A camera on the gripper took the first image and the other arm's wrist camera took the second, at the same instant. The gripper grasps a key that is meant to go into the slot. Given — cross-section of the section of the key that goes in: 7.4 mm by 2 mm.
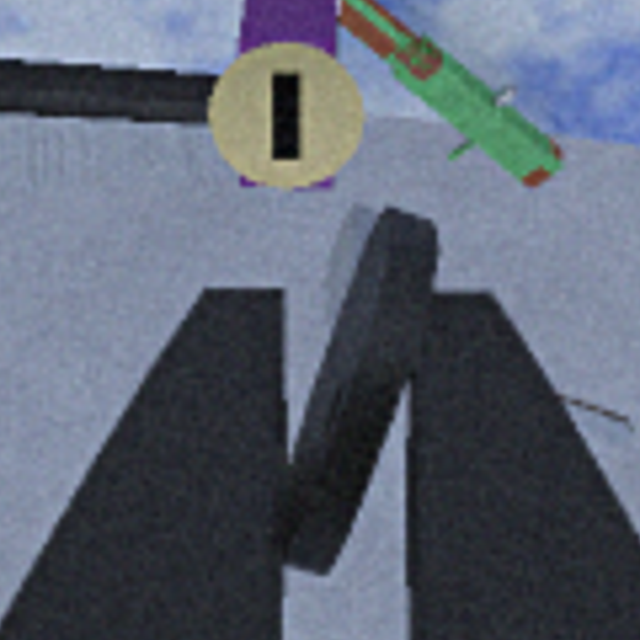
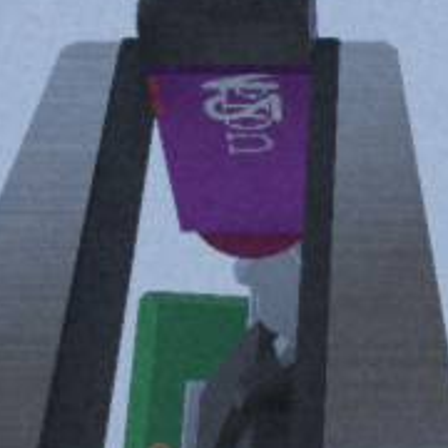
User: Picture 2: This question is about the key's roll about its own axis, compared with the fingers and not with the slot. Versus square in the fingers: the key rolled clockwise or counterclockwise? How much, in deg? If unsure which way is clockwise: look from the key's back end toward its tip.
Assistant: Clockwise, 19°
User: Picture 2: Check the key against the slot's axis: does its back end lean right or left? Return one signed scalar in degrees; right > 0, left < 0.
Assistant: 9
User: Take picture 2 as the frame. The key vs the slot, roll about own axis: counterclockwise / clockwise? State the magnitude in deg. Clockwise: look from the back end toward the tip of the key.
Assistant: Clockwise, 19°
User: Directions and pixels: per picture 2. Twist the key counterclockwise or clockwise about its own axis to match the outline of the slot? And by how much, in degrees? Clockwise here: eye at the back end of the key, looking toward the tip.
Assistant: Counterclockwise, 19°
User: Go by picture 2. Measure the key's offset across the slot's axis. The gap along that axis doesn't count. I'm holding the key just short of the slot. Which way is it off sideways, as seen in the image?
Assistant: Left.
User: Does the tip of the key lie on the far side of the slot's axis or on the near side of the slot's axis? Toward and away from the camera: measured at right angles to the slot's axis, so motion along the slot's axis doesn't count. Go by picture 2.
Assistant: Far side
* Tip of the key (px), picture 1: (349, 241)
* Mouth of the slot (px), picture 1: (286, 116)
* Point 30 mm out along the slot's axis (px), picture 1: (276, 252)
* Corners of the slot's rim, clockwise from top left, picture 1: (270, 71), (302, 71), (302, 160), (271, 159)
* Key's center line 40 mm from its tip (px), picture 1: (355, 393)
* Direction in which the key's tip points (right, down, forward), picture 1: [-0.02, -0.30, 0.95]
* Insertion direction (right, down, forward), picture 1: [0.00, -0.45, 0.89]
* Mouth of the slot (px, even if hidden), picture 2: (254, 194)
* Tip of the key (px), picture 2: (256, 252)
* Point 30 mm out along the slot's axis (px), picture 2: (272, 322)
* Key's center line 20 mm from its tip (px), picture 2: (294, 324)
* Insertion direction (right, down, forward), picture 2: [0.00, -0.64, -0.76]
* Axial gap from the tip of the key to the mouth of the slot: 23.8 mm
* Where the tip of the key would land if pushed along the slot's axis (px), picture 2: (240, 144)
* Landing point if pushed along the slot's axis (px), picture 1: (350, 134)
